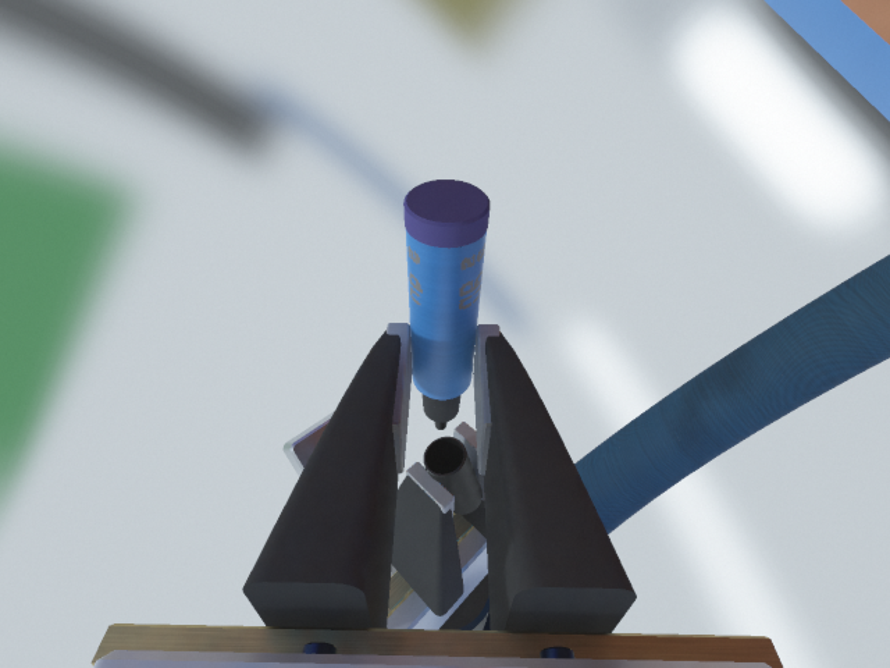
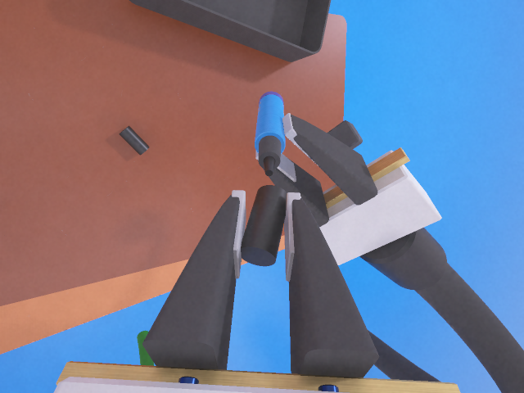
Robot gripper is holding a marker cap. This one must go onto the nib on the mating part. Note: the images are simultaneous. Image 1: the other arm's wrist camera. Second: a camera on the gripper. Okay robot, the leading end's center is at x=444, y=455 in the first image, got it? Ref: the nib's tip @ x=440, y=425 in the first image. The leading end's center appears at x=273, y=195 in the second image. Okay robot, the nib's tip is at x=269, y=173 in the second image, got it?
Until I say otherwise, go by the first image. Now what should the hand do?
Swing the marker cap's rear end 14° left, pivoting on its leading end. Move the marker cap 1.7 mm left and 4.9 mm away from the camera. Then push it straight on.

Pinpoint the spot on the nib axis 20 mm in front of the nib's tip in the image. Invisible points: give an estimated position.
x=439, y=454

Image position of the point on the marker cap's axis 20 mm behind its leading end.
x=456, y=480

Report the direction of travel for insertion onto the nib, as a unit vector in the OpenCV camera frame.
[0.02, -0.69, -0.72]

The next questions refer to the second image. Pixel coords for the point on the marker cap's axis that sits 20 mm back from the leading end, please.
x=264, y=229

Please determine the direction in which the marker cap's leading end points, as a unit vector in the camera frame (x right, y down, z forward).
[0.23, -0.75, 0.62]

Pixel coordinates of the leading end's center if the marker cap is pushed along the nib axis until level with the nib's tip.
x=273, y=180

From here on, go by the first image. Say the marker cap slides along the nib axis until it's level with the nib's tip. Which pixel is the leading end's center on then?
x=445, y=438

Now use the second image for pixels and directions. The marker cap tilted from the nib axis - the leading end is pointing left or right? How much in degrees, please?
11° right

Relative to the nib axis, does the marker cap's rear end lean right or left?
Left
